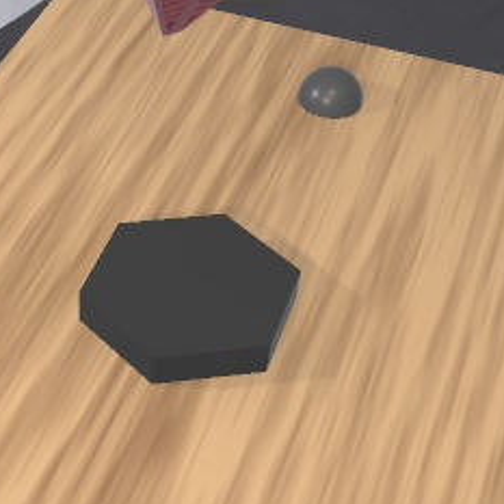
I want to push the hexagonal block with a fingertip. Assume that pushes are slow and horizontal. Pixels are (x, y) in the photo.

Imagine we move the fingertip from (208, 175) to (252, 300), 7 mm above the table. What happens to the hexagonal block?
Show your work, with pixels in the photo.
In the photo, it goes mostly down.
The center of mass is at (189, 294).
The push's line passes right of the center of mass.
Pushing down, right of the center of mass, turns it clockwise.
Answer: It slides, and turns clockwise by about 45° (seen from above).
